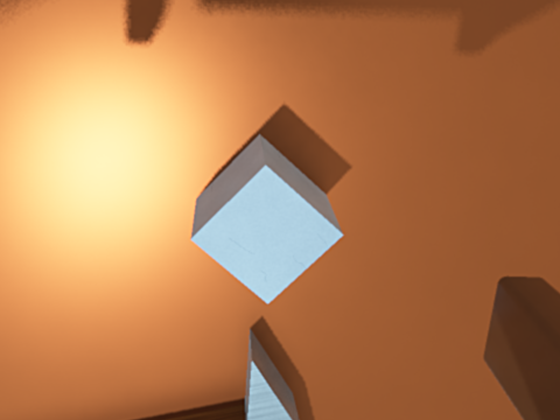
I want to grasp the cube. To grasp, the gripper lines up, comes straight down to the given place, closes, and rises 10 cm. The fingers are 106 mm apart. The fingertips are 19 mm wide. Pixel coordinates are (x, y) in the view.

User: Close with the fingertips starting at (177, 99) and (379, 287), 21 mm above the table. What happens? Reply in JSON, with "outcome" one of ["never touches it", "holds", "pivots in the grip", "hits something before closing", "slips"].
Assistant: {"outcome": "holds"}
